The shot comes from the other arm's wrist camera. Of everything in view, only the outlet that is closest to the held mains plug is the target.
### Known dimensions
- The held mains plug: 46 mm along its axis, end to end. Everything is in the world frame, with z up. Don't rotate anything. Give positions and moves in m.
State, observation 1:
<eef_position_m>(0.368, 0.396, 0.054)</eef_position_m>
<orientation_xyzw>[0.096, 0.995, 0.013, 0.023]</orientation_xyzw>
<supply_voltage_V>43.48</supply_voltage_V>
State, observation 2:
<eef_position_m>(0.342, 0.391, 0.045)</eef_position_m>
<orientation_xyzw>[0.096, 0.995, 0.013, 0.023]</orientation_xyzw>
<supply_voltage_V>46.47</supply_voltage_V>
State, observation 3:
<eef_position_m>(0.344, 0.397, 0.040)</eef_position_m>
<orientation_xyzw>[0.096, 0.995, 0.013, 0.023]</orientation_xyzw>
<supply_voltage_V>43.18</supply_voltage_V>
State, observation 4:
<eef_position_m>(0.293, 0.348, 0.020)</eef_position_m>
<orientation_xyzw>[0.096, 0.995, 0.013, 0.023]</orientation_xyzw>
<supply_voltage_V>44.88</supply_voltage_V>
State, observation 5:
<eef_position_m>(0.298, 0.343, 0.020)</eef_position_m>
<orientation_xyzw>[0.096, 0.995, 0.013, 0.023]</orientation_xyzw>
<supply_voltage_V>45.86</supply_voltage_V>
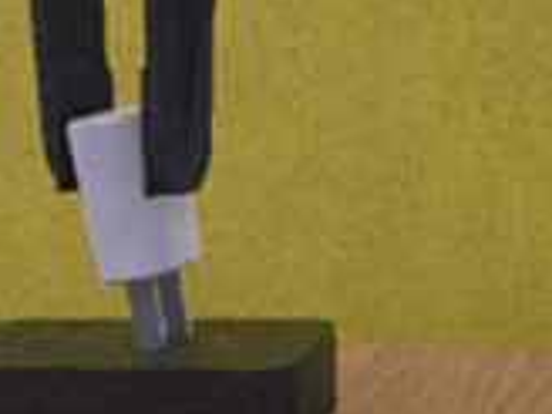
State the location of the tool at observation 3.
(0.344, 0.397, 0.040)

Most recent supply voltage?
45.86 V
